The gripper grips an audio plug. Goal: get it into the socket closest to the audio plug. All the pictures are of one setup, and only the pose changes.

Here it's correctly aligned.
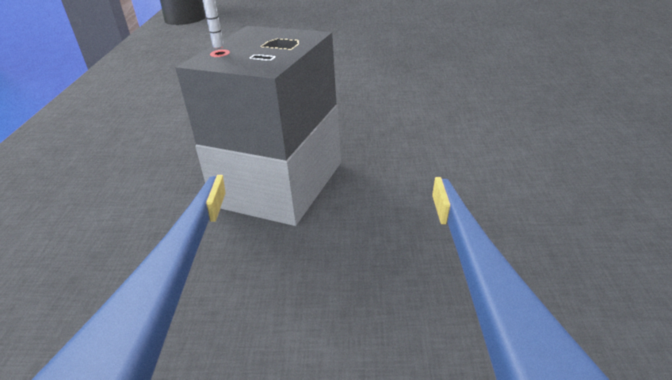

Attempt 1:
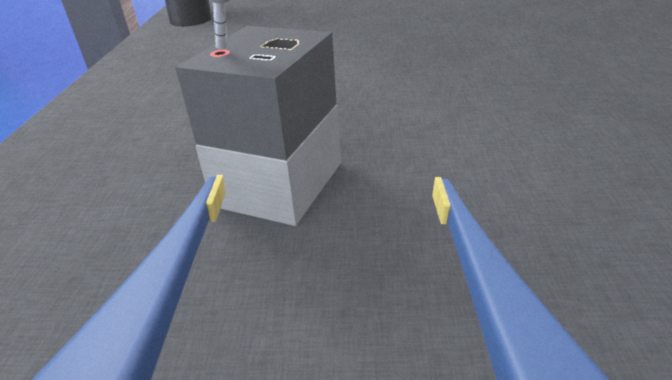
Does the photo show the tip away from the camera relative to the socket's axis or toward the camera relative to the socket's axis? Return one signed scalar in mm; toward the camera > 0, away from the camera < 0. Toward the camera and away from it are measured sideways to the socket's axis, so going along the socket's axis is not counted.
0.0
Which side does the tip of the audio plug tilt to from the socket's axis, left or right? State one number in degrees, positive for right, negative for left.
-7
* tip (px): (221, 47)

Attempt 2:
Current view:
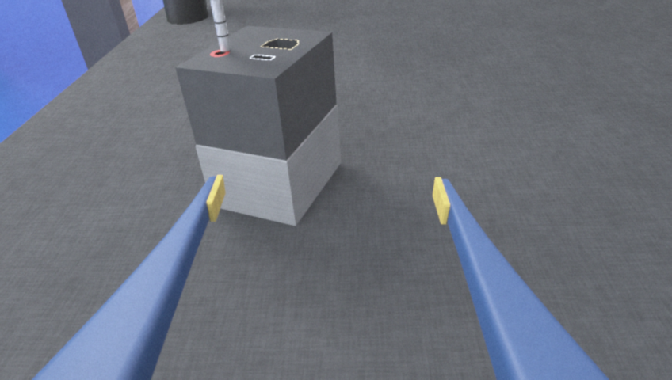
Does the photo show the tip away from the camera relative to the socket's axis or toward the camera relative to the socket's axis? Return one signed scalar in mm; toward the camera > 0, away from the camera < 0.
-1.7
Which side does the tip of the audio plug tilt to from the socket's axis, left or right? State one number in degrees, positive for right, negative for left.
0
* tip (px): (226, 51)

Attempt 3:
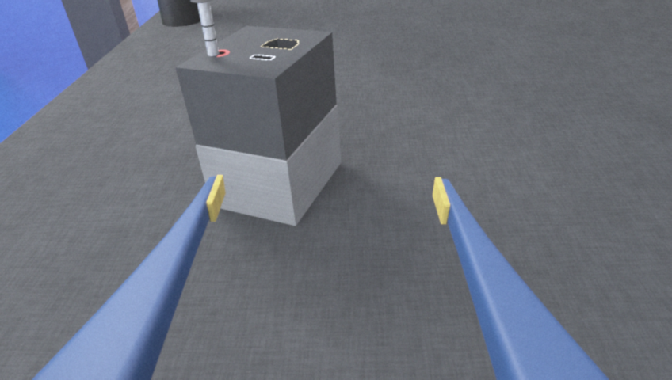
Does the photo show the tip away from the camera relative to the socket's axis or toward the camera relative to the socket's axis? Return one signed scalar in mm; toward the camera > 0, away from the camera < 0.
7.7
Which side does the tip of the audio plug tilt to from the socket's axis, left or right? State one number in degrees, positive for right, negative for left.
-1
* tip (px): (213, 55)

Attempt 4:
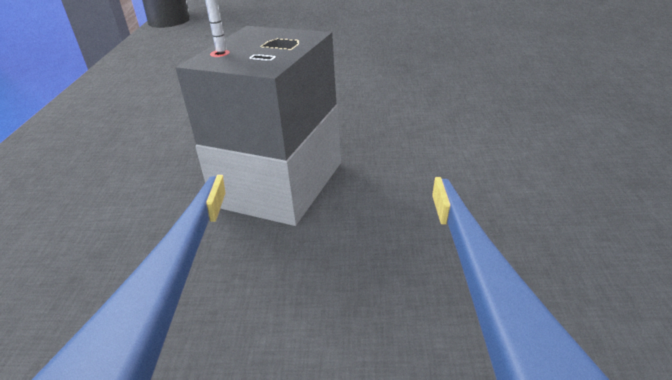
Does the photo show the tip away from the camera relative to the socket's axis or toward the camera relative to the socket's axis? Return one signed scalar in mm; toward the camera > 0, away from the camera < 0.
-0.7
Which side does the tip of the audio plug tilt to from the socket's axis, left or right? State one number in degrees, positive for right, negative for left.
0
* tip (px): (221, 51)
